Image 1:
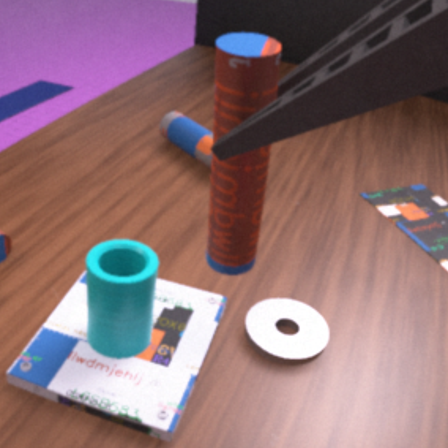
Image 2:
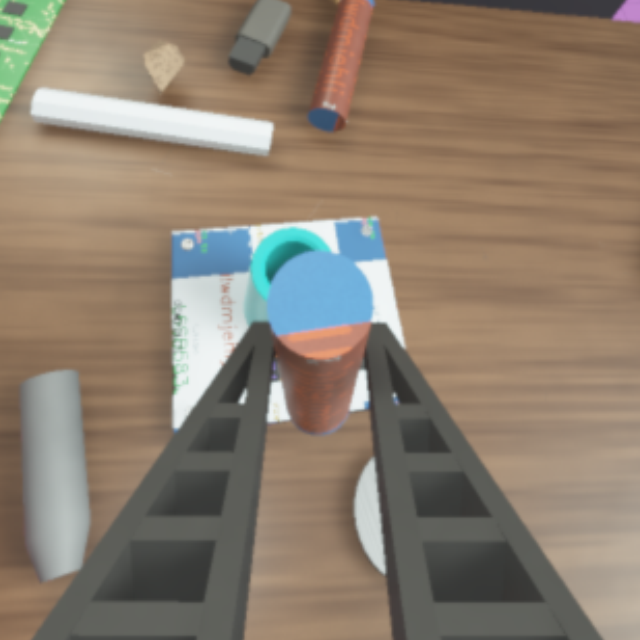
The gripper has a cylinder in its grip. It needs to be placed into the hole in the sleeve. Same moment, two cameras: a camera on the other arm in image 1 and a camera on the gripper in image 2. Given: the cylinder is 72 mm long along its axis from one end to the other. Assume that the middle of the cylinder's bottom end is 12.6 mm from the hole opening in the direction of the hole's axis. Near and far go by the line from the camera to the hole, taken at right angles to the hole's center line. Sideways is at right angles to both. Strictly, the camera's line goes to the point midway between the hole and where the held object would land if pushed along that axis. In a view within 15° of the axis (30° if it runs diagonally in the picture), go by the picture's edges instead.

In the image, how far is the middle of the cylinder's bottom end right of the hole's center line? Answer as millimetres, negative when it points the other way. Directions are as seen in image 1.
37

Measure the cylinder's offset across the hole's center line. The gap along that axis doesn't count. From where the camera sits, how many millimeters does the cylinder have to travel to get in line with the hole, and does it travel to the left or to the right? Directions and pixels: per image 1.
37 mm, to the left
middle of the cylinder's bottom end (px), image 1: (230, 257)
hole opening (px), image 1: (122, 259)

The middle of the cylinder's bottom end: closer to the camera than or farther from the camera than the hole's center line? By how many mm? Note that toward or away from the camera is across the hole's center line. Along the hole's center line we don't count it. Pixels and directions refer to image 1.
9 mm closer

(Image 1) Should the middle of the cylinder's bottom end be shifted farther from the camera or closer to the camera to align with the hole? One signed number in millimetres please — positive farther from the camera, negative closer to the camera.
9

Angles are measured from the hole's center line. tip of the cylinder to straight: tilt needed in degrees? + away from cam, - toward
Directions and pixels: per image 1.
-7.7°
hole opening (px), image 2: (294, 267)
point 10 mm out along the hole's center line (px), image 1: (123, 236)
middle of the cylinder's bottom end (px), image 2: (318, 398)
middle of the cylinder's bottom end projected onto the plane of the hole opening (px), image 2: (310, 407)
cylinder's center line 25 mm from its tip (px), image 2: (318, 374)
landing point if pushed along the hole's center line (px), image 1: (225, 287)
